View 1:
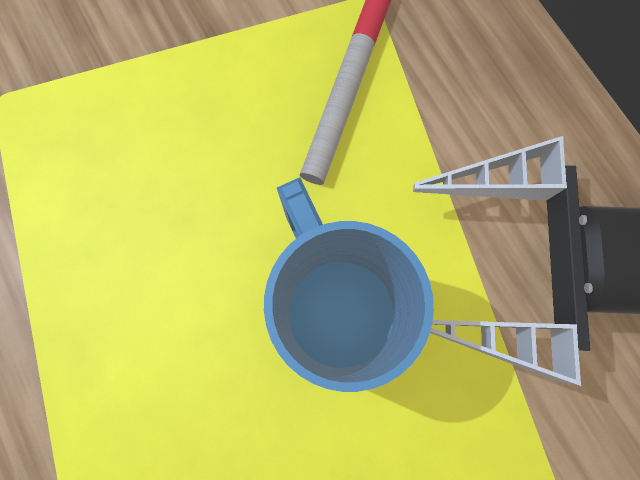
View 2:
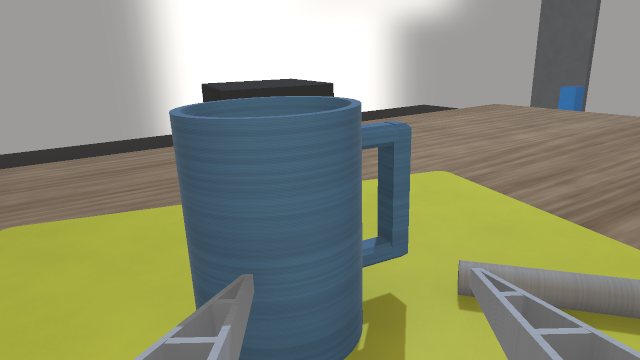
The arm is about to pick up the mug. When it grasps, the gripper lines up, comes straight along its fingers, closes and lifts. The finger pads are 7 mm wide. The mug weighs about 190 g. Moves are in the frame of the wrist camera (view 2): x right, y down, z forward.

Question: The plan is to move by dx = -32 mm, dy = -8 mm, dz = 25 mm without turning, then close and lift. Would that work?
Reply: Yes.
